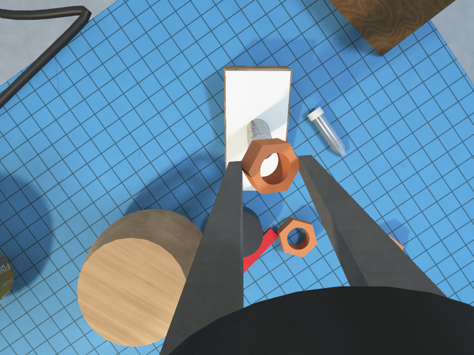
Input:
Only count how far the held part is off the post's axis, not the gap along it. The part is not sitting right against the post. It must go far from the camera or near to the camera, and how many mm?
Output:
Near to the camera, by 3.7 mm.
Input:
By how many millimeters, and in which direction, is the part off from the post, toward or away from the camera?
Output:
3.7 mm away from the camera
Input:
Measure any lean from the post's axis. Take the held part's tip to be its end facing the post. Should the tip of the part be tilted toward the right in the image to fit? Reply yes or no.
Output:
yes
